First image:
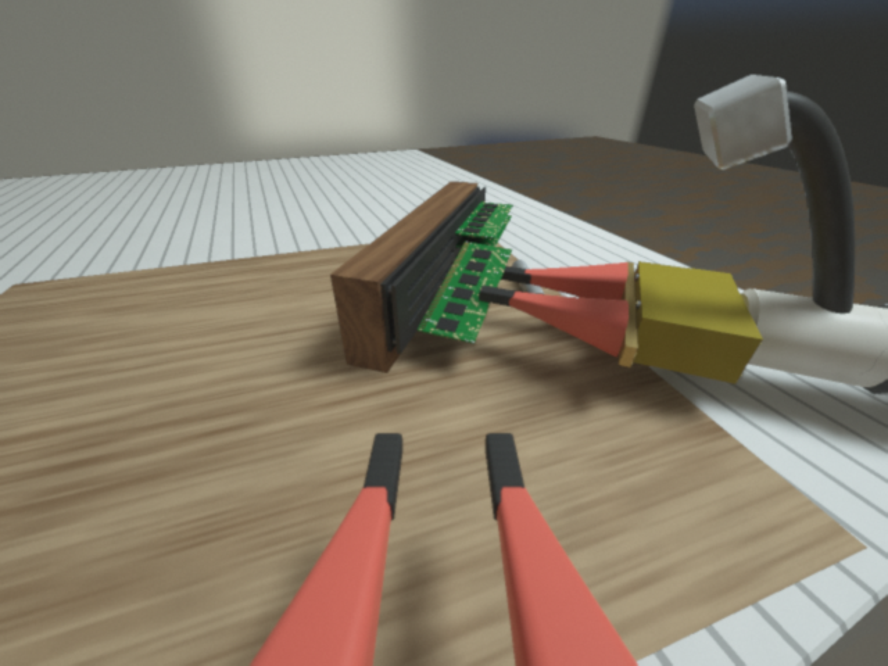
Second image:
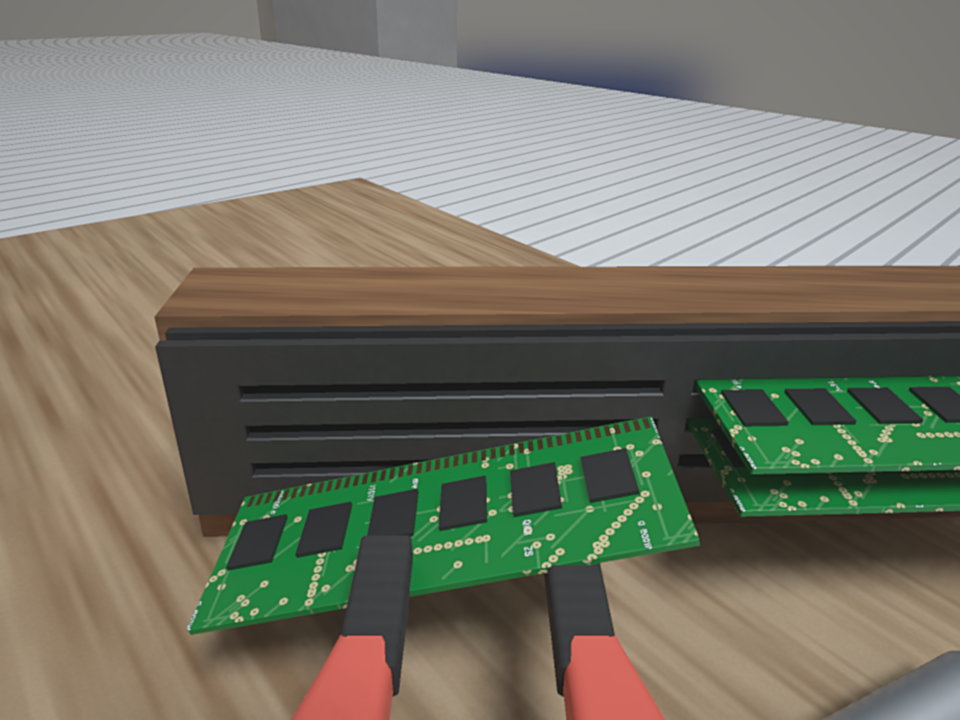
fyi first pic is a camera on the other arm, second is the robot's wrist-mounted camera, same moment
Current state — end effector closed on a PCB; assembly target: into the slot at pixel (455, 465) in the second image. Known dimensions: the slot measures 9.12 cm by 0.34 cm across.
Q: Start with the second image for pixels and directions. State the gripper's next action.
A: Swing the PCB's tail end 3° to the right, pivoting on its leading end. Turn it 15° clockwise, as seen from its tail end. Shift the PCB 2.8 mm to the right and 7.6 mm away from the viewer. Then guide it straight in.
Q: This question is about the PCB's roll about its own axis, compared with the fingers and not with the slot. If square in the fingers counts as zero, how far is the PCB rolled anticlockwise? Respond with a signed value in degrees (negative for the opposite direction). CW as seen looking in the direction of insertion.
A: 14
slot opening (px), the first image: (434, 288)
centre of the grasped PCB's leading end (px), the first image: (443, 282)
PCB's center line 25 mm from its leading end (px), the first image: (479, 288)
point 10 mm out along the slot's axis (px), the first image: (448, 290)
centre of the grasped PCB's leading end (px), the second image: (442, 460)
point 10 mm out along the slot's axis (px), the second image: (456, 494)
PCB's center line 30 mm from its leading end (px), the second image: (434, 565)
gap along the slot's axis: 7.8 mm
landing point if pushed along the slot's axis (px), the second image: (441, 439)
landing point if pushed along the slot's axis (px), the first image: (432, 280)
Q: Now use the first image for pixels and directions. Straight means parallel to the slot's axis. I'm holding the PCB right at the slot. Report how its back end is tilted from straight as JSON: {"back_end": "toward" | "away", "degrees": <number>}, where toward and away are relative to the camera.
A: {"back_end": "toward", "degrees": 3}
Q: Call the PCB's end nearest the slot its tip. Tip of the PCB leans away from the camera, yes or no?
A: Yes
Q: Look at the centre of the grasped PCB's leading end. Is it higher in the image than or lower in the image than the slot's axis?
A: higher
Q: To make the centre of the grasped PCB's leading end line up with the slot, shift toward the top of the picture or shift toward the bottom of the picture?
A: down
